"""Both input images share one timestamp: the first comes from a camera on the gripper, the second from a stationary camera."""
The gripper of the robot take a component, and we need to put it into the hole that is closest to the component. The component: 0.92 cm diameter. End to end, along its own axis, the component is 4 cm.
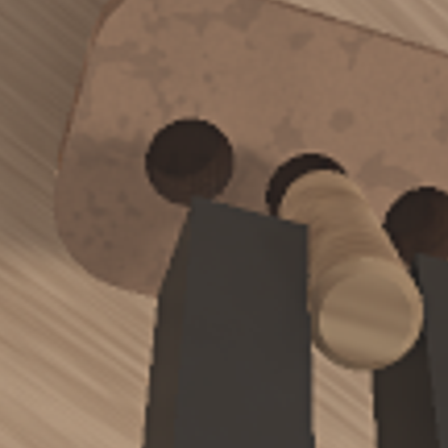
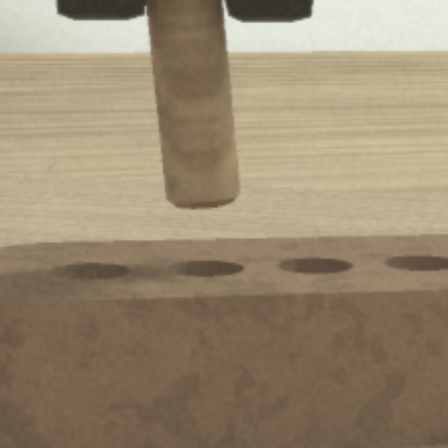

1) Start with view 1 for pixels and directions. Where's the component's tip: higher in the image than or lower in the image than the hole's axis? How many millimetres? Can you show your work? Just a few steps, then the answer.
Tip at [323, 211], hole at [309, 196]
Gap along the axis ≈ 8.2 mm
Pushed straight in, it lands at [310, 194]
Its miss has a component of 1.7 px toward the top of the picture
Scale that way ≈ 8.77 px/mm
Offset = 1.7 / 8.77 = 0.2 mm
So: 0.2 mm higher
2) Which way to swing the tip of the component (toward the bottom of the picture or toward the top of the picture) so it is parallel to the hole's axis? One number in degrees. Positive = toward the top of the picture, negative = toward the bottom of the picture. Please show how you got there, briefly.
Tip at [323, 211]
30 mm back along its center line: [352, 285]
If it were straight, that would be at [382, 292]
The difference has a component of 6.9 px toward the top of the picture
At about 11.41 px/mm, that's 6.9 / 11.41 = 0.6 mm
Its tail end leans asin(0.6 / 30) = 1° that way, so its tip points toward the bottom of the picture
So: +1
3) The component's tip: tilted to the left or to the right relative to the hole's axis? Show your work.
Tip at [323, 211]
30 mm back along its center line: [352, 285]
If it were straight, that would be at [382, 292]
The difference has a component of 29.7 px to the left
At about 11.68 px/mm, that's 29.7 / 11.68 = 2.5 mm
Its tail end leans asin(2.5 / 30) = 5° that way, so its tip points to the right
So: Right
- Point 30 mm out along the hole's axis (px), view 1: [362, 268]
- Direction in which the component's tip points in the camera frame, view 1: [-0.05, -0.24, 0.97]
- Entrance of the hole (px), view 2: [204, 268]
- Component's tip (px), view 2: [204, 203]
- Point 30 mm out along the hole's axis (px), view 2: [202, 27]
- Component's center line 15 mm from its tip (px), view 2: [192, 83]
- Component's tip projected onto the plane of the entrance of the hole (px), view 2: [204, 268]
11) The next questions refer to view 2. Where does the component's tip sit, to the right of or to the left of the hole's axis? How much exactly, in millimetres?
0.0 mm
